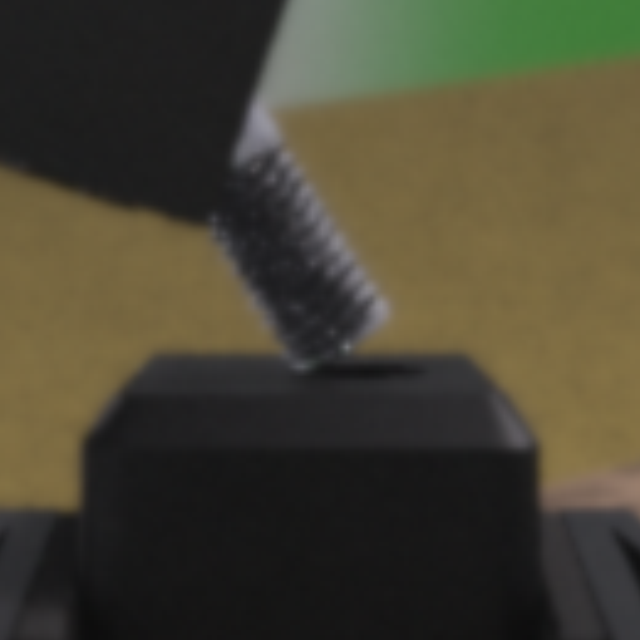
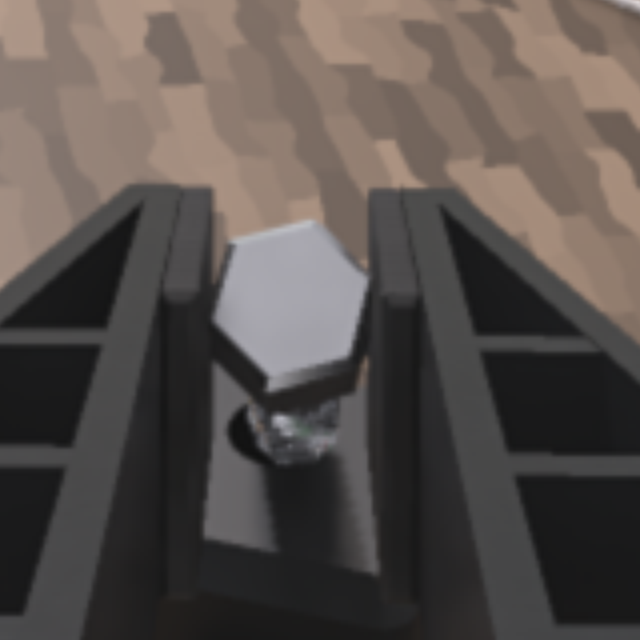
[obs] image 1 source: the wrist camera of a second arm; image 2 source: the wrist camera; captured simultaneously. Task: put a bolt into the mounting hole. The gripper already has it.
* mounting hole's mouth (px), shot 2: [277, 430]
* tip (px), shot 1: [342, 341]
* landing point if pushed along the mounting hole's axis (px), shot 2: [295, 442]
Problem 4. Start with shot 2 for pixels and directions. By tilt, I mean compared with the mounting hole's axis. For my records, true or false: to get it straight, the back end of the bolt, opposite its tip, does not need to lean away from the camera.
False
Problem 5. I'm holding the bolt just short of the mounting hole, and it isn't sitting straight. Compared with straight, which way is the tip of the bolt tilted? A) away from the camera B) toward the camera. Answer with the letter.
A
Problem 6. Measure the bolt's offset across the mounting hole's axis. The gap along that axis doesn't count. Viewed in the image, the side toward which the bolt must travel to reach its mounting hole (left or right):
Left
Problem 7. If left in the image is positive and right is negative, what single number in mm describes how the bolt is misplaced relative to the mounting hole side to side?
-1.2 mm
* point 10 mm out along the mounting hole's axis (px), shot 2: [277, 309]
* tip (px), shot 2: [295, 424]
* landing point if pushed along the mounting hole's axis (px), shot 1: [342, 374]
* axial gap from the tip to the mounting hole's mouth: 1.6 mm
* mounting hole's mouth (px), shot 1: [357, 370]
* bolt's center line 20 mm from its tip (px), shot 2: [291, 319]
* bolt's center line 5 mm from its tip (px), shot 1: [289, 256]
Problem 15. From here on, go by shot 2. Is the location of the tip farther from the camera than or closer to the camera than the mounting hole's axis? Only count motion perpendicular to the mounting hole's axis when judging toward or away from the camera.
closer
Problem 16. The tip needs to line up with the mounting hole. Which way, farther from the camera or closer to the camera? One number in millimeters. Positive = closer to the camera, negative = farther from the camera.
-1.2
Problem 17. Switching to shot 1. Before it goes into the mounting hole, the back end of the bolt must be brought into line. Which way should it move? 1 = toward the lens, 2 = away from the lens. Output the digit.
2
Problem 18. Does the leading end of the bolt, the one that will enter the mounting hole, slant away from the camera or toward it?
away
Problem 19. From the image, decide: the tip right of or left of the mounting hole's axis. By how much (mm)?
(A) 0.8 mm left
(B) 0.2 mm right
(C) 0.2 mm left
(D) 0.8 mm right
A
